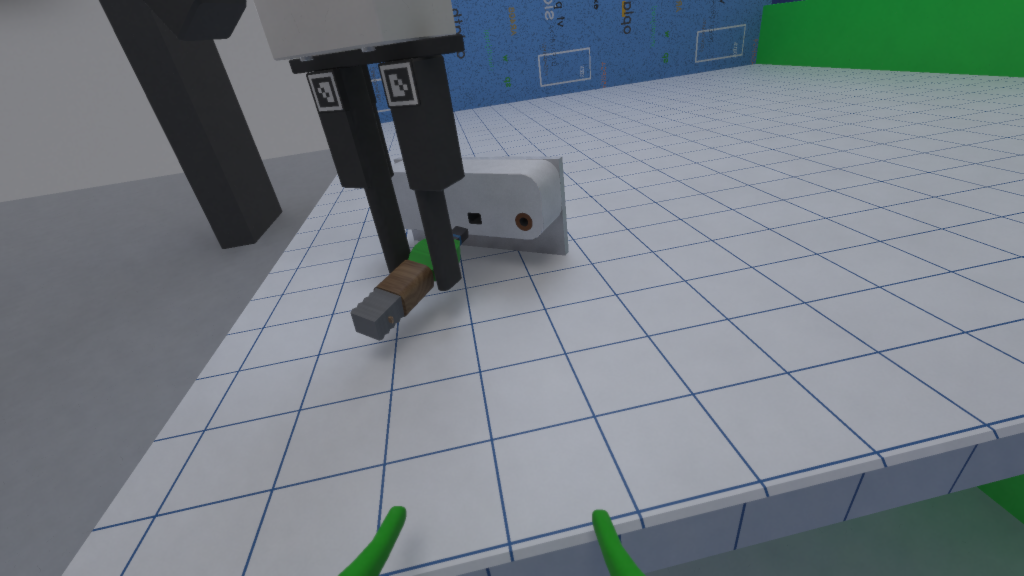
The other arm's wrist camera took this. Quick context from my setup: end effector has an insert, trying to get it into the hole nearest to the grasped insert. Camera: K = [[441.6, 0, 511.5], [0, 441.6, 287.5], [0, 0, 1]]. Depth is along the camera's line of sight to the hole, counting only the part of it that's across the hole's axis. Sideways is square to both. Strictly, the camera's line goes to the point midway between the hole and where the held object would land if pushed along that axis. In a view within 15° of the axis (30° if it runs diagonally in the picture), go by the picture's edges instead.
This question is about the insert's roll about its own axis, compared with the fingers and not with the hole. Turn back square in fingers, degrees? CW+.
-11.7°

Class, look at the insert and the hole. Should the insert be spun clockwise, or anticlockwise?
anticlockwise

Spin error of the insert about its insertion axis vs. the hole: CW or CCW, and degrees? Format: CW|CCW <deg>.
CW 11.7

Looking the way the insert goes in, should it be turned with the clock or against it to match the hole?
Against it

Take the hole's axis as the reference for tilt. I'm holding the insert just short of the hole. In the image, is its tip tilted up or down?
Up

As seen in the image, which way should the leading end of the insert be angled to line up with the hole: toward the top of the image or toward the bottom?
bottom

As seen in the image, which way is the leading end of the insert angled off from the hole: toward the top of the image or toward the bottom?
top

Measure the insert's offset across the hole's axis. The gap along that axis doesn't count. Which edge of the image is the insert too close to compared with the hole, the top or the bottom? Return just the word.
bottom

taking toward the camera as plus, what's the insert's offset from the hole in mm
-1 mm

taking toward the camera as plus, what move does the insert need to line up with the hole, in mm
+1 mm

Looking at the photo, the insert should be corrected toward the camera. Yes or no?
Yes
